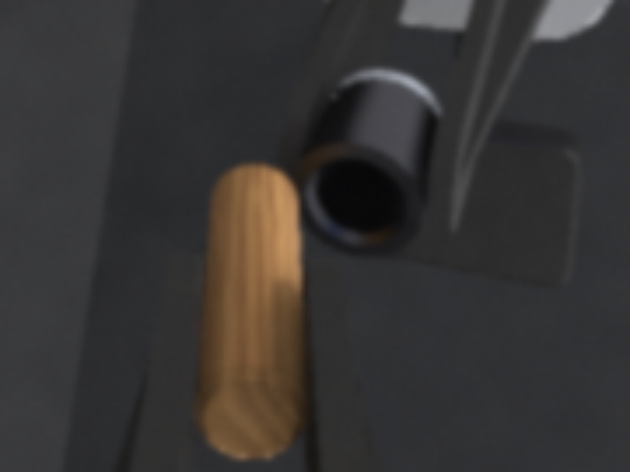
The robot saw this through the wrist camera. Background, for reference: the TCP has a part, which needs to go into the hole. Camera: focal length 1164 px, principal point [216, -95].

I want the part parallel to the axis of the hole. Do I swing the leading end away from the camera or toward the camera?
Toward
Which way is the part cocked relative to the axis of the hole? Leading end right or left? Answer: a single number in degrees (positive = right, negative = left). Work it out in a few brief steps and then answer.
Leading end at [254, 199]
30 mm back along its center line: [252, 320]
If it were straight, that would be at [187, 327]
The difference has a component of 55.9 px right
At about 7.72 px/mm, that's 55.9 / 7.72 = 7.2 mm
Its rear end leans asin(7.2 / 30) = 14° that way, so its leading end points left
So: -14
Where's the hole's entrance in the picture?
[356, 201]
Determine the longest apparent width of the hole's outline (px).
90 px
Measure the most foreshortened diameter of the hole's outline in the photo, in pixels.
71 px
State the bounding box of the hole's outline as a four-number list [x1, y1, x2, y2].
[313, 163, 399, 238]
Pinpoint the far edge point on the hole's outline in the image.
[341, 233]
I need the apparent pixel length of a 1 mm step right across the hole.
6.5
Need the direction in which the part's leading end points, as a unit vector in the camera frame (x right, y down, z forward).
[0.04, -0.28, 0.96]
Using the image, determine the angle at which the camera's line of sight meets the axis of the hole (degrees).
37 deg
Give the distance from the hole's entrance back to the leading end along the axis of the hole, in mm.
7.1 mm
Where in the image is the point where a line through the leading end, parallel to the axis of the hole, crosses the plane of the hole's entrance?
[267, 174]
